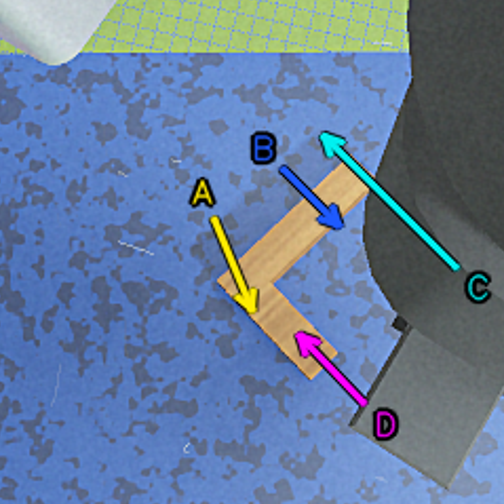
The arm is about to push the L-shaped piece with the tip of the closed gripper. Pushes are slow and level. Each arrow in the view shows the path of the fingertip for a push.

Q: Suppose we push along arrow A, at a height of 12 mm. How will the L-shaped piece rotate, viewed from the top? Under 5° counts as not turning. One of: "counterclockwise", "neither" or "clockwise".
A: counterclockwise

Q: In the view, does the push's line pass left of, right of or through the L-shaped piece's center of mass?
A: Left of it

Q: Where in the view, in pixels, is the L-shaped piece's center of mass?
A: [295, 266]

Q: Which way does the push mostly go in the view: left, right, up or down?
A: down

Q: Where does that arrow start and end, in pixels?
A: From [214, 219] to [251, 309]
